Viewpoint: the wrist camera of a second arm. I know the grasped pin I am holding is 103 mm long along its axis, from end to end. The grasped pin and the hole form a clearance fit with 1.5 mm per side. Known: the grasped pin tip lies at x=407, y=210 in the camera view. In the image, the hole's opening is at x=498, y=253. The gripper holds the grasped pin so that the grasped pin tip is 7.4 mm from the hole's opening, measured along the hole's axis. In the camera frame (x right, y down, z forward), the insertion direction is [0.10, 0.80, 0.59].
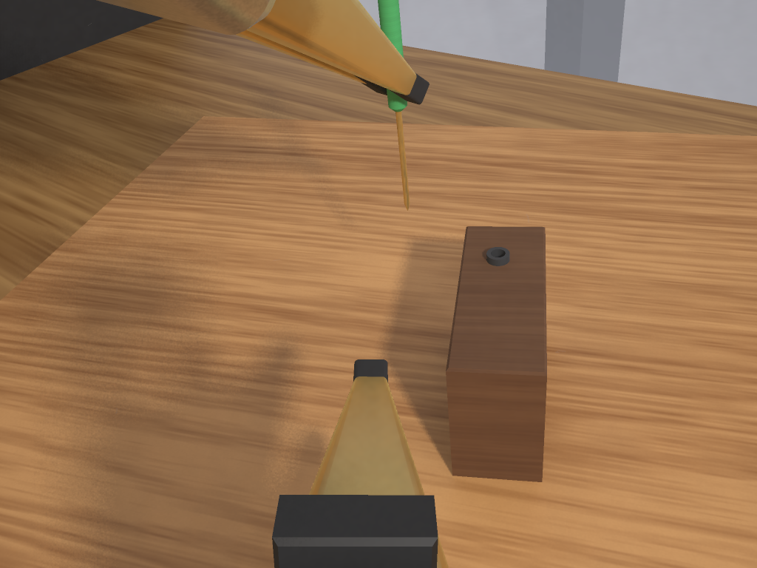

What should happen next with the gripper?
Tilt the grasped pin's top 2° away from the camera, pivoting on its bottom. Move the grasped pin 0.030 m right and 0.019 m towards the camera. Then slide it straight in.
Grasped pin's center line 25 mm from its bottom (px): x=401, y=148
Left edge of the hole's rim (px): x=490, y=253
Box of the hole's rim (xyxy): [490, 249, 505, 257]
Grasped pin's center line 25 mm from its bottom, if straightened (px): x=402, y=146
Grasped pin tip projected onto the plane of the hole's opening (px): x=409, y=227
